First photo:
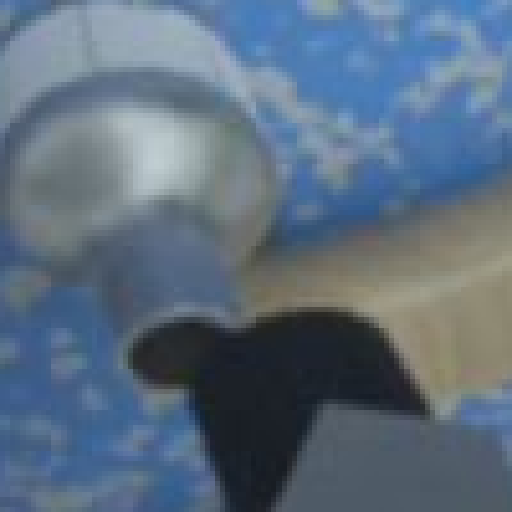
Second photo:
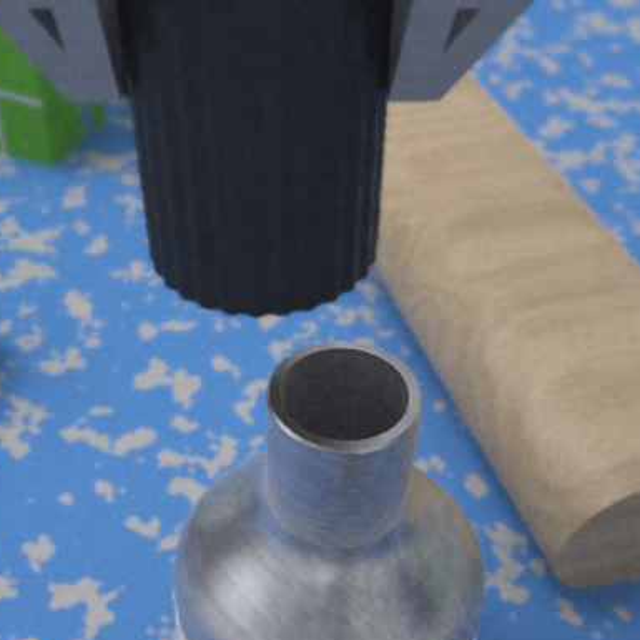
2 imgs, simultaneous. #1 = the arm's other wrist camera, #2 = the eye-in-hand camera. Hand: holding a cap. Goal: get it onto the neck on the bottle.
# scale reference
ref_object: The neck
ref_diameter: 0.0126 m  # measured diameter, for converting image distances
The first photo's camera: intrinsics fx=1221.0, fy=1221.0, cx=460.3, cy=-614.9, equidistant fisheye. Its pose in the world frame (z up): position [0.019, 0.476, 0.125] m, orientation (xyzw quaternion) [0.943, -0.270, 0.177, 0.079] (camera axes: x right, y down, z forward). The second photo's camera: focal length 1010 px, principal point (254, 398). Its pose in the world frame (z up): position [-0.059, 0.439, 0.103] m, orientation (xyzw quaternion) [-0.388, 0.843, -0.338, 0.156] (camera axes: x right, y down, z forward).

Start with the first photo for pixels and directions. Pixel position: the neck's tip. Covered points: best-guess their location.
(184, 355)
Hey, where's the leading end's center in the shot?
(292, 379)
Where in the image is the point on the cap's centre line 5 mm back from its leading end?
(311, 419)
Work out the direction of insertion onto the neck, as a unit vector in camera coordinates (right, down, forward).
[-0.38, -0.05, 0.92]
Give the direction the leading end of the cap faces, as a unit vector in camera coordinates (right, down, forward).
[-0.40, -0.02, 0.92]
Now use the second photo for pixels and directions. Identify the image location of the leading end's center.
(263, 243)
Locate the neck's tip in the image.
(344, 392)
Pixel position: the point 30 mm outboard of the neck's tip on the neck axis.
(377, 35)
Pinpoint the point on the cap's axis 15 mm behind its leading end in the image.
(257, 60)
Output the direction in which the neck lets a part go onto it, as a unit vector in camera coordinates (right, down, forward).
[0.00, 0.69, 0.72]
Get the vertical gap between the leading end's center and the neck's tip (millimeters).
9.9 mm
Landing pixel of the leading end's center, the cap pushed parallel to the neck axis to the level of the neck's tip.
(262, 337)
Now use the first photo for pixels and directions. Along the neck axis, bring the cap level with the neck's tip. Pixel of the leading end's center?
(261, 303)
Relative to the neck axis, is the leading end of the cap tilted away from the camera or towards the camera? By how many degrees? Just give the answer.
Away, 1.5°
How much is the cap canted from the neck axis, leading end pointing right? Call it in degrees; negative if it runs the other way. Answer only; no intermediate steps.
-1.6
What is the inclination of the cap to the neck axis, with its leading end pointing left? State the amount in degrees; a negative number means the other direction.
1.6
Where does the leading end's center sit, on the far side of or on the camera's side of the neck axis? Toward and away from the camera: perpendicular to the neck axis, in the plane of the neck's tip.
Camera's side
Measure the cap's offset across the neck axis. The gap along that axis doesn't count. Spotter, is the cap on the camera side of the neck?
Yes
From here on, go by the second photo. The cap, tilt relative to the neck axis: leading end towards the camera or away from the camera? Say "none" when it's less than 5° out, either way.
none
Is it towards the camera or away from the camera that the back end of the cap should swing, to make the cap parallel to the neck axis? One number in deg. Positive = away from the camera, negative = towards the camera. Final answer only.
-1.0
